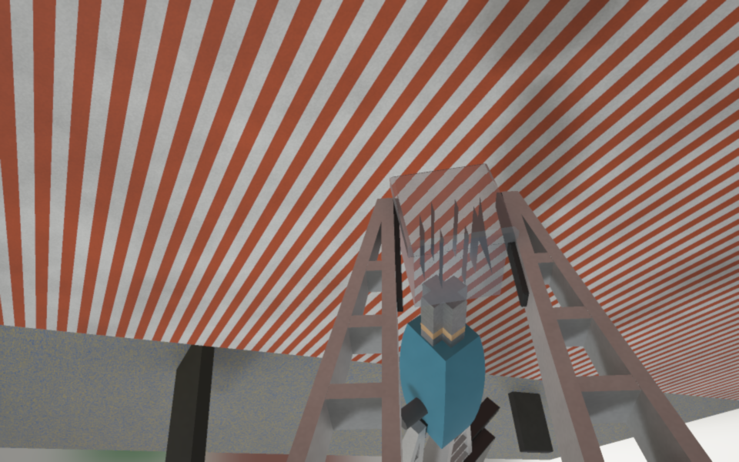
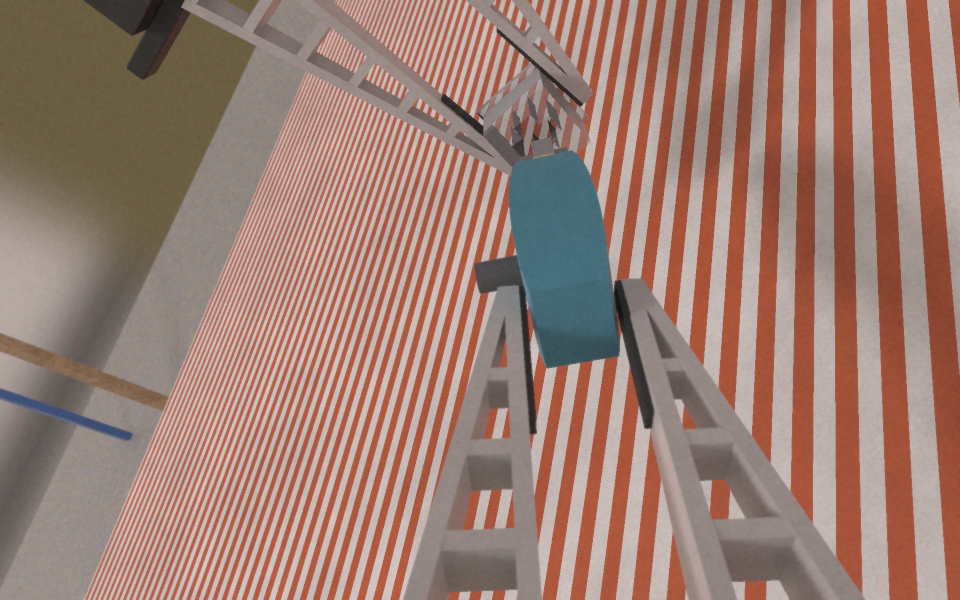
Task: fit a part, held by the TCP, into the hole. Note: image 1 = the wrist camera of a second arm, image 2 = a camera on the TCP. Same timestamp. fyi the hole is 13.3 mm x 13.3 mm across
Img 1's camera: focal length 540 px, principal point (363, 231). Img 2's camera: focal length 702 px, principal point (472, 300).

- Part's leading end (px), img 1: (444, 291)
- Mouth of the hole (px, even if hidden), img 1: (447, 269)
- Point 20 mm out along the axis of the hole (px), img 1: (445, 315)
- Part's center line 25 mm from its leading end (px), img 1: (442, 342)
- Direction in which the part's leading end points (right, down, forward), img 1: [-0.08, -0.71, -0.70]
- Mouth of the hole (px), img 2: (537, 139)
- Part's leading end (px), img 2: (544, 160)
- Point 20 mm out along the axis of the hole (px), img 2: (542, 166)
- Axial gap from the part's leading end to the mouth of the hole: 12 mm
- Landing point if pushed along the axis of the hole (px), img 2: (541, 145)
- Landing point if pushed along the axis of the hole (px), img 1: (445, 263)
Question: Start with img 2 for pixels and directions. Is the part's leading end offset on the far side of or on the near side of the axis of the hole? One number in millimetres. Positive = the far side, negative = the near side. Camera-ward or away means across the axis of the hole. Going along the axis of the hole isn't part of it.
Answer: 2
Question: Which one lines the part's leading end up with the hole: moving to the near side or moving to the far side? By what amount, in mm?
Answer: 2 mm to the near side
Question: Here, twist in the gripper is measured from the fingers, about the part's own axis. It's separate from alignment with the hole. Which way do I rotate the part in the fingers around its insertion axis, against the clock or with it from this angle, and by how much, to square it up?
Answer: With the clock, 8°
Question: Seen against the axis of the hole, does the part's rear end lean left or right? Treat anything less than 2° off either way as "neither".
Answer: neither
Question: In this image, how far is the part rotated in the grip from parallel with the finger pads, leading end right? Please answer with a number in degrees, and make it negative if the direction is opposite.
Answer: 0
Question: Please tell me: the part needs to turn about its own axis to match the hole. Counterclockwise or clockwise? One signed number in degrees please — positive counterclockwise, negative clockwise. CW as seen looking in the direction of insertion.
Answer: 29
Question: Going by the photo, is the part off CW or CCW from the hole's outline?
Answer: It's off 29° CW.
